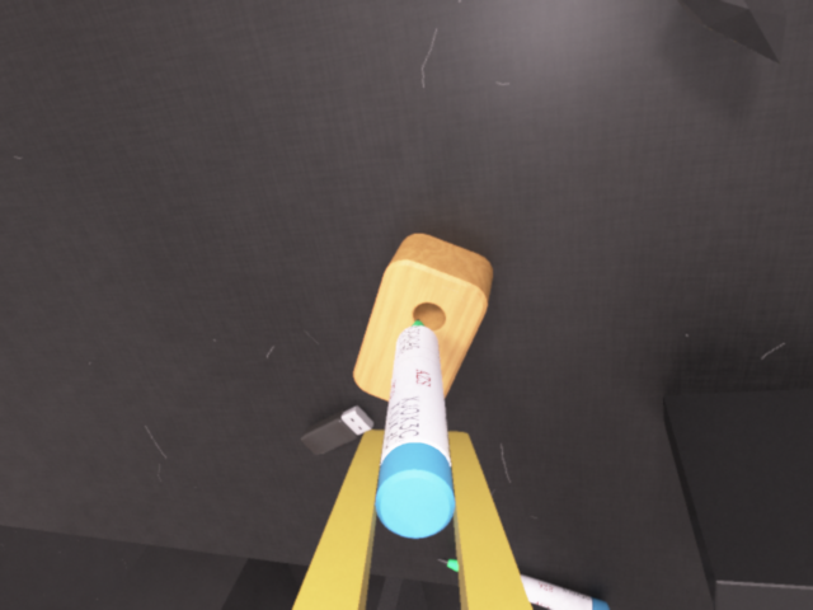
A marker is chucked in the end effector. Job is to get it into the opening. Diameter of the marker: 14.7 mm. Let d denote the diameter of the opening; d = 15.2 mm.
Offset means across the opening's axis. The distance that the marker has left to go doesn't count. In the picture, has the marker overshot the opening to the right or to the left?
It has overshot to the left.
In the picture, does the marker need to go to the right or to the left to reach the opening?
It needs to go to the right.
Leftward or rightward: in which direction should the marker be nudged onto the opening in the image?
Rightward
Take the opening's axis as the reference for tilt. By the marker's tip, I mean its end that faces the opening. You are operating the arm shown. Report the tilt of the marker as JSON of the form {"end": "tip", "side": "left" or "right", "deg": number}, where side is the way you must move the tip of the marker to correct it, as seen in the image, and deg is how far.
{"end": "tip", "side": "right", "deg": 6.2}
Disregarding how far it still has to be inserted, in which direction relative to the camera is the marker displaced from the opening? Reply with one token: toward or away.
toward
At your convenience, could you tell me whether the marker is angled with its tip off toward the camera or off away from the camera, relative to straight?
Away
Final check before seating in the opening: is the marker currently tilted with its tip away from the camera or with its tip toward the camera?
It is tilted with its tip 19.2° away from the camera.
